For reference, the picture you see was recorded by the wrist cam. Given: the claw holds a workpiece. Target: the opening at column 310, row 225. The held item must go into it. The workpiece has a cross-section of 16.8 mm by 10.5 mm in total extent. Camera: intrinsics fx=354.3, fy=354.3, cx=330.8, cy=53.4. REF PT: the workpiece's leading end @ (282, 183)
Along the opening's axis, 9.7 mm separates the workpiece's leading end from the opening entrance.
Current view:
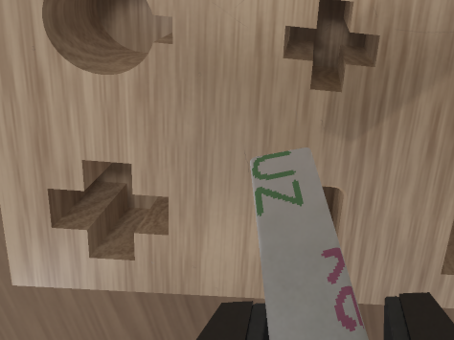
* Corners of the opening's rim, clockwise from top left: (284, 185), (345, 190), (334, 263), (277, 259)
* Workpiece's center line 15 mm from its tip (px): (298, 265)
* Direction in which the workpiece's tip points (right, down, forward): [-0.27, -0.52, 0.81]
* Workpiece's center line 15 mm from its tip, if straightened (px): (272, 247)
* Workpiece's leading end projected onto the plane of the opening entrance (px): (287, 154)

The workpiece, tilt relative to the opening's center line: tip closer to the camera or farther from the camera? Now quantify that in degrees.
16 deg closer

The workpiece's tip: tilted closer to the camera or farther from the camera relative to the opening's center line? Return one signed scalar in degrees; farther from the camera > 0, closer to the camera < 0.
-16

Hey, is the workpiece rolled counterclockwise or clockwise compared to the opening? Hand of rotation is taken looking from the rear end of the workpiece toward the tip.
Counterclockwise

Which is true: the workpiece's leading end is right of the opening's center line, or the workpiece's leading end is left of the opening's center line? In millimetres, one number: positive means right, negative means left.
-6.2

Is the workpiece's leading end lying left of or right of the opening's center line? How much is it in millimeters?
6.2 mm left

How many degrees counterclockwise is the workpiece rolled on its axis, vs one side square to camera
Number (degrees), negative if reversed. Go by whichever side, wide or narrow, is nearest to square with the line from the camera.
-5

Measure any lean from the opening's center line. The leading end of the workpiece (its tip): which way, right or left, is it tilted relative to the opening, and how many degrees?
Left, 15°

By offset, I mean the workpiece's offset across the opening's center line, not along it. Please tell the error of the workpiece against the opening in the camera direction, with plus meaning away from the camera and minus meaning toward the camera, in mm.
-17.4 mm
